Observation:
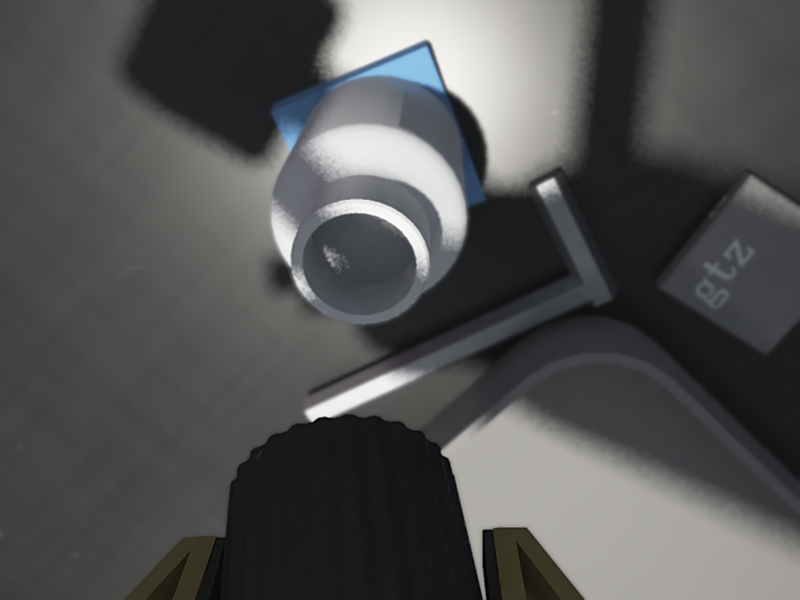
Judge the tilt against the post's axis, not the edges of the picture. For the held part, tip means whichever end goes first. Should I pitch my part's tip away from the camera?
Yes.

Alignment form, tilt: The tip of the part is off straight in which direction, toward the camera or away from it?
The tip is off straight by 3.7° toward the camera.

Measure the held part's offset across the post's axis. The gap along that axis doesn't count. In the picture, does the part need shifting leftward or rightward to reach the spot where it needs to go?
It needs shifting leftward.

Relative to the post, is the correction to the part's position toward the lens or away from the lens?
Toward the lens

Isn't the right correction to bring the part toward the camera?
Yes

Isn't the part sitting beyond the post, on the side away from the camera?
Yes

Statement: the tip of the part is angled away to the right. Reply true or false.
false
